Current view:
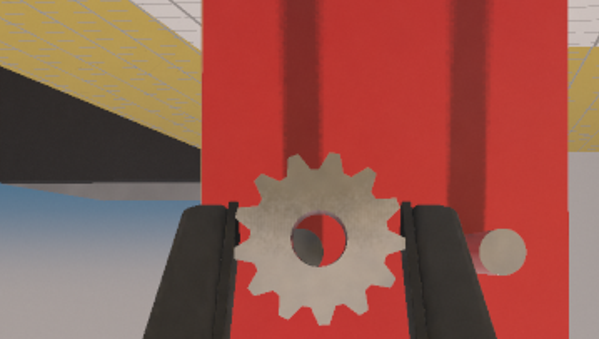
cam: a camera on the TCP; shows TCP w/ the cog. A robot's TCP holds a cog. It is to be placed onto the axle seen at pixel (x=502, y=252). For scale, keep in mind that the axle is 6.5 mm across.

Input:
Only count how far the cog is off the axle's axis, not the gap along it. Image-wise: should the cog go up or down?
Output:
Down
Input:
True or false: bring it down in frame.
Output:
True
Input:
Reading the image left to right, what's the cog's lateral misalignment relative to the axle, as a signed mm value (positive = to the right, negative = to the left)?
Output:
-26 mm
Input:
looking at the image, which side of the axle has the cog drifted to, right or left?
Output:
left
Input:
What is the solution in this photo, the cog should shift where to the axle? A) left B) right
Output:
B
